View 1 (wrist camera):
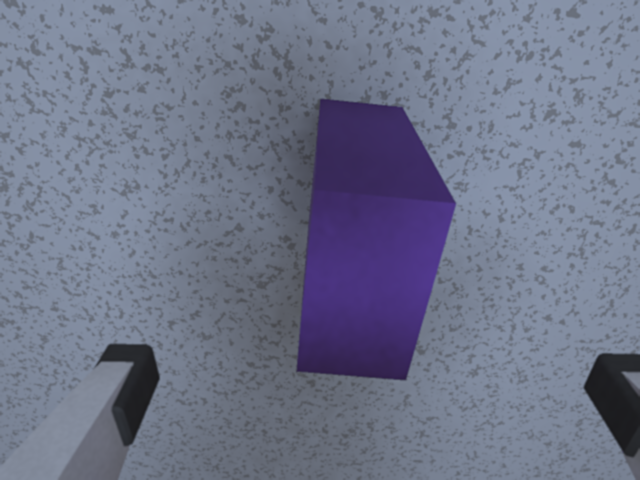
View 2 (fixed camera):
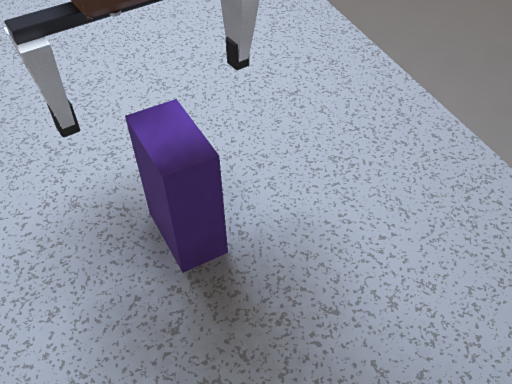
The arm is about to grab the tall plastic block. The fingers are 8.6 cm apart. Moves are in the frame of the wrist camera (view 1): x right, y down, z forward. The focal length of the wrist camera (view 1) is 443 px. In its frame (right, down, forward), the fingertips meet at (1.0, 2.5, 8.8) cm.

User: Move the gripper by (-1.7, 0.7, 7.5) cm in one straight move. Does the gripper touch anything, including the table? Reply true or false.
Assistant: false
